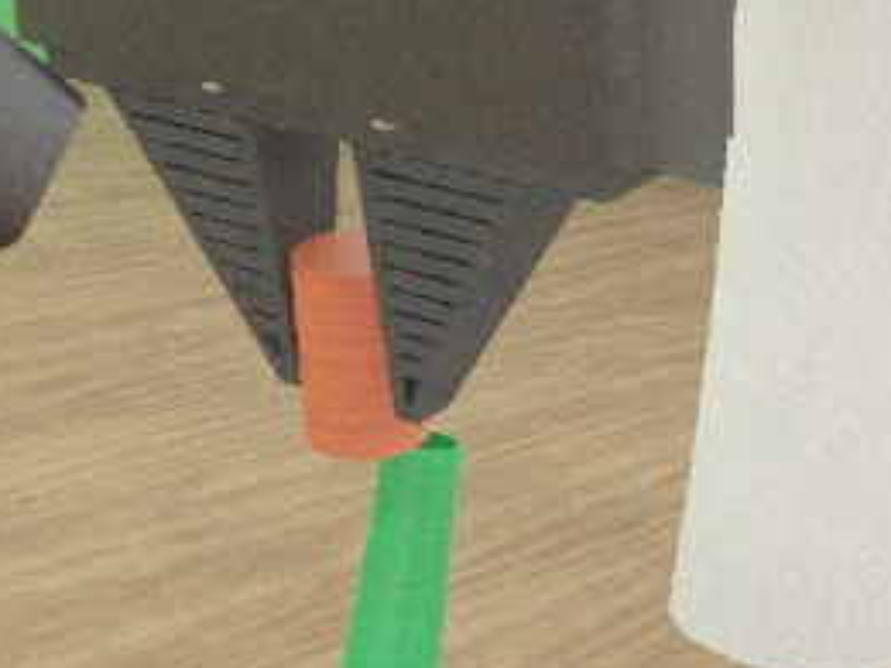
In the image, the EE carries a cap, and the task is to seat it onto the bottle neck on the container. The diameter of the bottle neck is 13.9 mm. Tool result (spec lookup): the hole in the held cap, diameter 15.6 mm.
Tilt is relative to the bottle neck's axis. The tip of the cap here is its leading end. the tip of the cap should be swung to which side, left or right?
left

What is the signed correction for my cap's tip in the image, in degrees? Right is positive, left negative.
-10°
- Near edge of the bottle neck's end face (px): (422, 451)
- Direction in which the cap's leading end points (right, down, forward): [0.08, 0.91, 0.41]
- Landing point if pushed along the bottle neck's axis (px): (363, 457)
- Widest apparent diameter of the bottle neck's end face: 83 px
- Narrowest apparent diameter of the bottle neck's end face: 24 px

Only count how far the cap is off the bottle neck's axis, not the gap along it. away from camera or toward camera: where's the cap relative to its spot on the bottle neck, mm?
toward camera, 14.5 mm

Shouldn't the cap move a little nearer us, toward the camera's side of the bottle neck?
No

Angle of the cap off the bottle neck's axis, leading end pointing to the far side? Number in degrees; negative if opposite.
10

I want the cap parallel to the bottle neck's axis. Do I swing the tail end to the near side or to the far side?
Far side
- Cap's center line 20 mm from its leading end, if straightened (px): (383, 313)
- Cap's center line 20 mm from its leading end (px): (360, 319)
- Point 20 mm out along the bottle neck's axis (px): (440, 325)
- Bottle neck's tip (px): (423, 439)
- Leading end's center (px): (367, 432)
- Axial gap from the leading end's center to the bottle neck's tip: 4.3 mm
